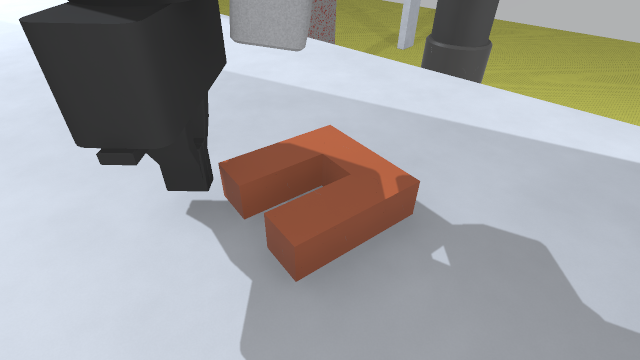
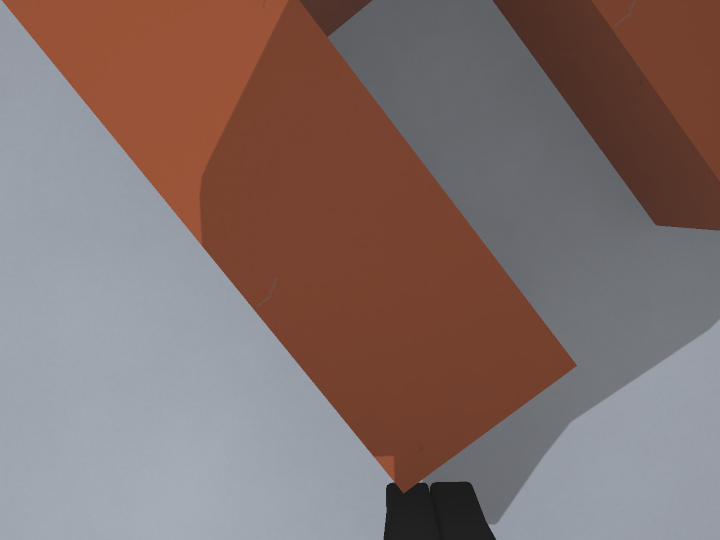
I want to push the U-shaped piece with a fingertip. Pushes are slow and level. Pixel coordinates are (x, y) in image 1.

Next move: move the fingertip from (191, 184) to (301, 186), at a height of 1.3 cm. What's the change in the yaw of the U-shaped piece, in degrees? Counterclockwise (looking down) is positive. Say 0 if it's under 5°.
-6
